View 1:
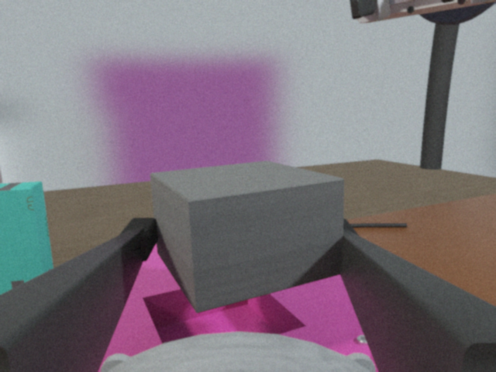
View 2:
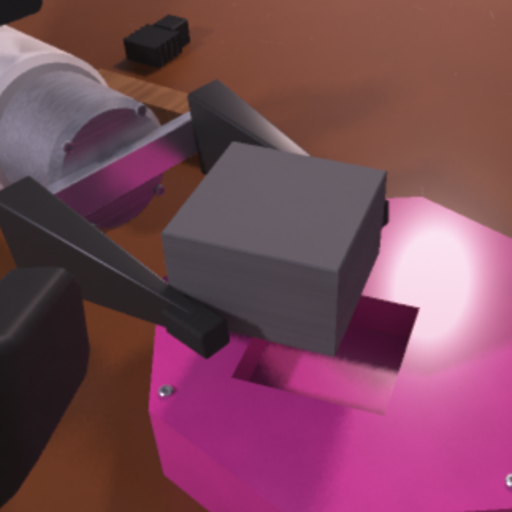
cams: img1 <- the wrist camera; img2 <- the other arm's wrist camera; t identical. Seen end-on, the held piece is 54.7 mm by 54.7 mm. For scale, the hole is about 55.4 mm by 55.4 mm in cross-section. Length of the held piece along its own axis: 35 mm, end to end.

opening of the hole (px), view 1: (218,310)
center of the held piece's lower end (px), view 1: (241,263)
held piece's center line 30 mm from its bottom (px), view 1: (238,189)
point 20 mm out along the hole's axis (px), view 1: (216,268)
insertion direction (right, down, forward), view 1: [0.02, 0.98, 0.20]
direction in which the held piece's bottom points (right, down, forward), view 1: [0.04, 0.98, 0.20]
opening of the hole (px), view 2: (329,341)
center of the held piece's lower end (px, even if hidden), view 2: (281,284)
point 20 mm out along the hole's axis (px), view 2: (330,301)
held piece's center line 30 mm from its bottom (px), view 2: (280,213)
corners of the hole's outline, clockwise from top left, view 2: (283,277), (420,307), (384,415), (231,377)
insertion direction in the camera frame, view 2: [0.00, 0.70, 0.71]
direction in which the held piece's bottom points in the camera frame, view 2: [-0.01, 0.71, 0.70]
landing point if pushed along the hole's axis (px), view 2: (283,339)
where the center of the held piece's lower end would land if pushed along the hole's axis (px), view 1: (243,326)

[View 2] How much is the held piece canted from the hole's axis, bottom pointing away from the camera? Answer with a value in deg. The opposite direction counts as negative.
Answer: -0.9

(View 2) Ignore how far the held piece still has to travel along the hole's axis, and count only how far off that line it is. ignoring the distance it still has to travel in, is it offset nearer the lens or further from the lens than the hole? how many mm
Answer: further from the lens, 0.8 mm

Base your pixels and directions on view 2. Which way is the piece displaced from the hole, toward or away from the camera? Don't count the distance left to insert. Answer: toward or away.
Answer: away

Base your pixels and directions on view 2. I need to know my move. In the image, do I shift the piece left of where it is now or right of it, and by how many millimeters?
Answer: Right of it, 17.0 mm

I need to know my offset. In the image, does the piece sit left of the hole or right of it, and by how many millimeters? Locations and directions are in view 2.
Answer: Left of it, 17.0 mm

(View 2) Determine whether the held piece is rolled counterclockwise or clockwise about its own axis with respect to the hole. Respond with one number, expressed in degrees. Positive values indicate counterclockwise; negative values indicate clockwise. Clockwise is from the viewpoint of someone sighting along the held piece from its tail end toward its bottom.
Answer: -0.5

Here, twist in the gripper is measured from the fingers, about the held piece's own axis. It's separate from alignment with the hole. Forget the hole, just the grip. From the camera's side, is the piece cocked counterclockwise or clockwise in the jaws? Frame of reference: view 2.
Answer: counterclockwise

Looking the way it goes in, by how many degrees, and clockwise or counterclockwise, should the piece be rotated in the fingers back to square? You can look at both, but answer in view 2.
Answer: It should be rotated 24.2° clockwise back to square.
